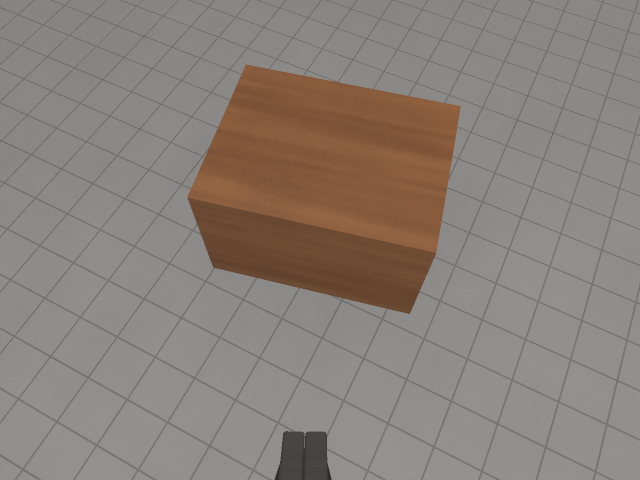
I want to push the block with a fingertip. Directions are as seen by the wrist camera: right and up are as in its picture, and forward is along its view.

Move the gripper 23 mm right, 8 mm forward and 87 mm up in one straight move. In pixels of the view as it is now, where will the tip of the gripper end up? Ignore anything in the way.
(389, 123)

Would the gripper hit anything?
Yes
